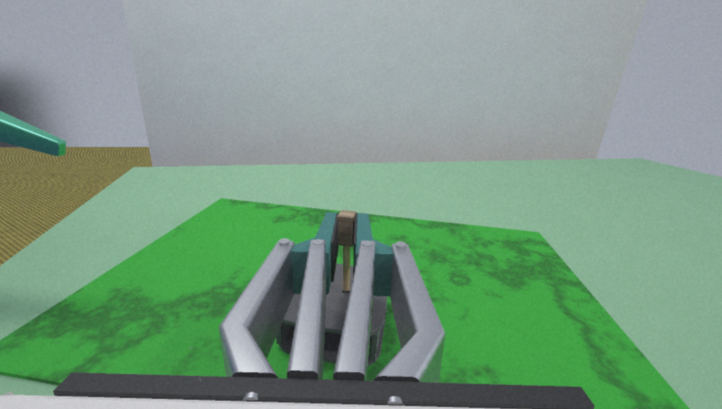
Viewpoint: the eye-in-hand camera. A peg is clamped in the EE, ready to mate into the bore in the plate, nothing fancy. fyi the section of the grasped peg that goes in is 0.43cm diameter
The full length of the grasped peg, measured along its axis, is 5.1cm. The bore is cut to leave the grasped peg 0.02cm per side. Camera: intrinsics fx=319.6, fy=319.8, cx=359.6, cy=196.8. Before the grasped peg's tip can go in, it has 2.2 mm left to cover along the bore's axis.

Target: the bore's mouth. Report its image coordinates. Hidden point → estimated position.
(346, 291)
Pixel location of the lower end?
(346, 289)
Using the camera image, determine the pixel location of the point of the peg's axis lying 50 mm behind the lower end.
(346, 214)
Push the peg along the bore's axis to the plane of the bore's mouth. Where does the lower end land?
(346, 292)
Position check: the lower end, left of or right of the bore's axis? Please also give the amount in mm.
0 mm
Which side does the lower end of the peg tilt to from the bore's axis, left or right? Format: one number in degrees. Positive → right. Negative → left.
+2
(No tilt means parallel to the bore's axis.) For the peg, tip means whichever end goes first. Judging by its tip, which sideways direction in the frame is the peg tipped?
Right
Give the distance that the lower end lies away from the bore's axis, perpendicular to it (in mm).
1 mm
